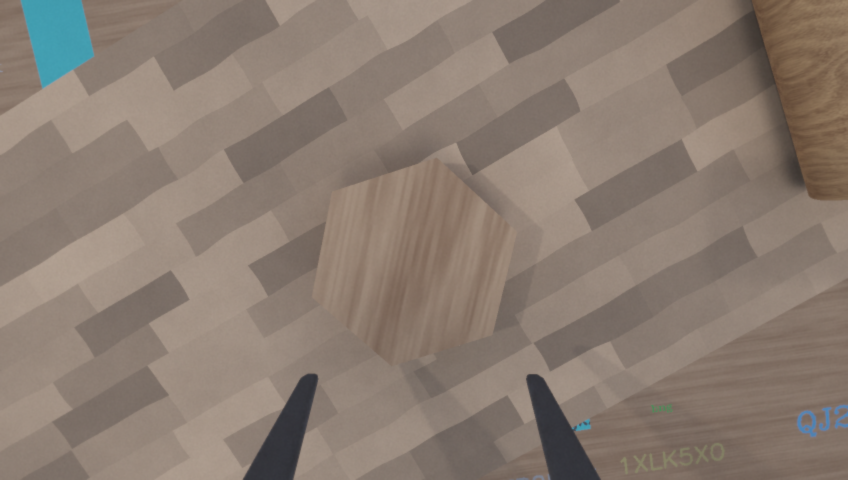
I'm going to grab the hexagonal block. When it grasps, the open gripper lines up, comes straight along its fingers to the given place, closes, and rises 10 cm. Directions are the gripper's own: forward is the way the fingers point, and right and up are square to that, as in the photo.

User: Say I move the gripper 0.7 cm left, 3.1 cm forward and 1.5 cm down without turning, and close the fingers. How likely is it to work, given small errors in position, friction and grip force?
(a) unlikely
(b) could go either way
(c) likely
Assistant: a

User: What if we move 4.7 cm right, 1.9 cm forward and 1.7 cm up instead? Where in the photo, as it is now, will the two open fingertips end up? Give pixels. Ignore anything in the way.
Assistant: [469, 294] and [666, 295]
